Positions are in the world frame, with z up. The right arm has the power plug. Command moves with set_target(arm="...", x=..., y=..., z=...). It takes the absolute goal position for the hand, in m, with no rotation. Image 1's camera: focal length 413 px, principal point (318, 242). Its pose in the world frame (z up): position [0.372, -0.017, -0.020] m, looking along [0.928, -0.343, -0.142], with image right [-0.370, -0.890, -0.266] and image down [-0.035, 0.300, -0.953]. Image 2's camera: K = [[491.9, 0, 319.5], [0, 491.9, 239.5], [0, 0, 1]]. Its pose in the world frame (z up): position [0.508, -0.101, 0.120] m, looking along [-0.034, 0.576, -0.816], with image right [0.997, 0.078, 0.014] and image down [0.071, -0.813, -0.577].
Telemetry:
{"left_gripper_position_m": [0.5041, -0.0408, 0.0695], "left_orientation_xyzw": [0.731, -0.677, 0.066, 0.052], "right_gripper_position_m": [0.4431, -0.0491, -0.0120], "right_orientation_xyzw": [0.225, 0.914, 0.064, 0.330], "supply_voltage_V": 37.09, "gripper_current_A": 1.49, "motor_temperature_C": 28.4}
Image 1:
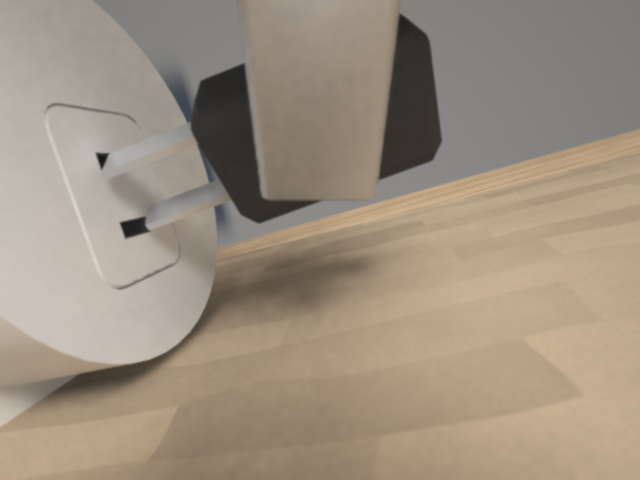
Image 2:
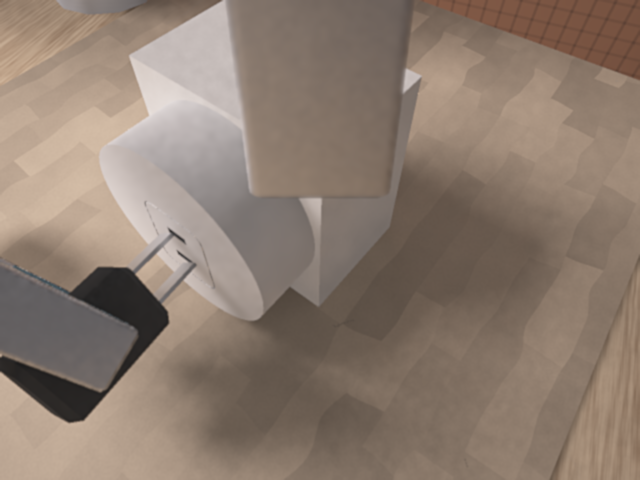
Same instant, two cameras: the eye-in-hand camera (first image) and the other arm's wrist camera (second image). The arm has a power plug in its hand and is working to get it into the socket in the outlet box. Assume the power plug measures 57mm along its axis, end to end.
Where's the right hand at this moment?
[0.4431, -0.0491, -0.0120]
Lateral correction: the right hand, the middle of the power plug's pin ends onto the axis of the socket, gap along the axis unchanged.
set_target(arm="right", x=0.4431, y=-0.0491, z=-0.0119)
